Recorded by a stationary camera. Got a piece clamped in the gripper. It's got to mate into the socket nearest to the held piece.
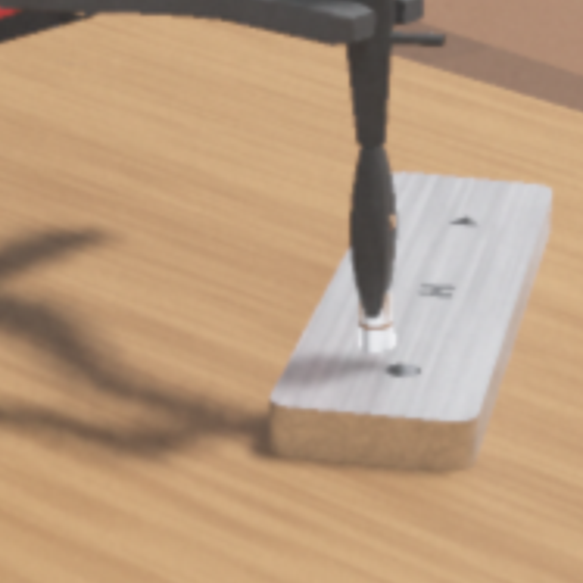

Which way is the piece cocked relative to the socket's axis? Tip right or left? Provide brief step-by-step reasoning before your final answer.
Tip at (376, 346)
30 mm back along its center line: (370, 122)
If it were straight, that would be at (386, 122)
The difference has a component of 15.4 px left
At about 8.22 px/mm, that's 15.4 / 8.22 = 1.9 mm
Its tail end leans asin(1.9 / 30) = 4° that way, so its tip points right
Final answer: Right

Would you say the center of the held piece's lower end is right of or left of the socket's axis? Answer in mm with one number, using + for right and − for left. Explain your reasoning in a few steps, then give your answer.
Tip at (376, 346), socket at (402, 370)
Gap along the axis ≈ 2.3 mm
Pushed straight in, it lands at (375, 363)
Its miss has a component of 27.4 px left
Scale that way ≈ 7.95 px/mm
Offset = 27.4 / 7.95 = 3.4 mm
Final answer: -3.4

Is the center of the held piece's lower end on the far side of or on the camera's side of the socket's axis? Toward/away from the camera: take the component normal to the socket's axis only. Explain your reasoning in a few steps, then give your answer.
Tip at (376, 346), socket at (402, 370)
Gap along the axis ≈ 2.3 mm
Pushed straight in, it lands at (375, 363)
Its miss has a component of 6.1 px away from the camera
Scale that way ≈ 2.98 px/mm
Offset = 6.1 / 2.98 = 2.0 mm
Final answer: Far side
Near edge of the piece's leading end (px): (376, 353)
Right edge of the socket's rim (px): (421, 371)
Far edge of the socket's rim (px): (403, 363)
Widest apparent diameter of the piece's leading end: 34 px
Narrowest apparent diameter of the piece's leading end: 13 px
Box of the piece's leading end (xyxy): [359, 340, 393, 353]
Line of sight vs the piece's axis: 68 degrees
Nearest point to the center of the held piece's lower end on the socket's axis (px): (403, 353)
